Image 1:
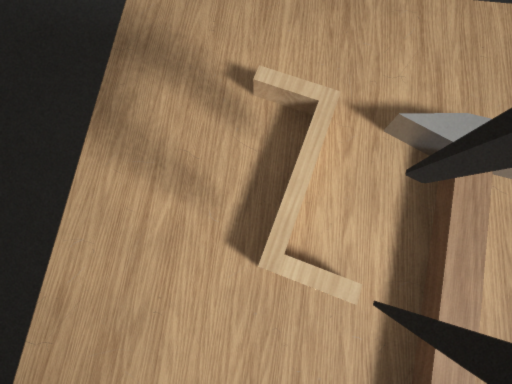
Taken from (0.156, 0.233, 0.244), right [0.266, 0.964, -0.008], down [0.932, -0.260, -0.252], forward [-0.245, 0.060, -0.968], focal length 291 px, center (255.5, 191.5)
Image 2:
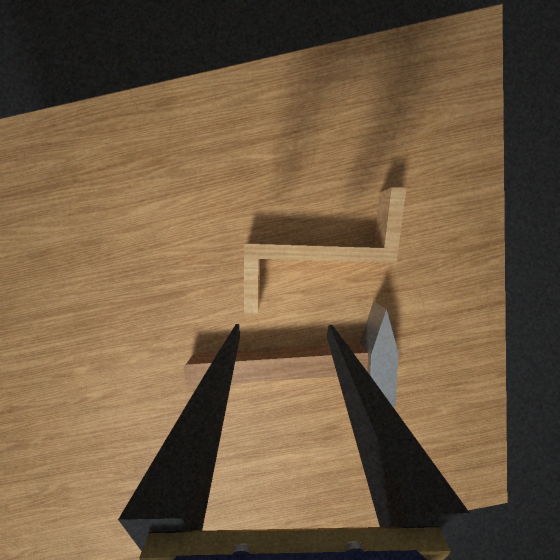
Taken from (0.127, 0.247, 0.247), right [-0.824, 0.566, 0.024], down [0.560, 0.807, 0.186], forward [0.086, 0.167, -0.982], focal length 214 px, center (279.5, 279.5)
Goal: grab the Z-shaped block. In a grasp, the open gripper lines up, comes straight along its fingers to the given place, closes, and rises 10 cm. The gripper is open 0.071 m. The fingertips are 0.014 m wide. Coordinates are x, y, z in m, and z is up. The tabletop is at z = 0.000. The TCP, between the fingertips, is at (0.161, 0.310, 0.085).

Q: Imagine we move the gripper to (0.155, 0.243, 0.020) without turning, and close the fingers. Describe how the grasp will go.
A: A finger hits the Z-shaped block on the way in.

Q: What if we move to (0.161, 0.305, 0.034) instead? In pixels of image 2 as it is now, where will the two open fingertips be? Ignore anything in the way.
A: (244, 305) and (313, 305)

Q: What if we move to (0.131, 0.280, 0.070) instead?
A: (250, 274) and (334, 275)

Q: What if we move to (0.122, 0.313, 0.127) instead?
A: (284, 326) and (401, 326)
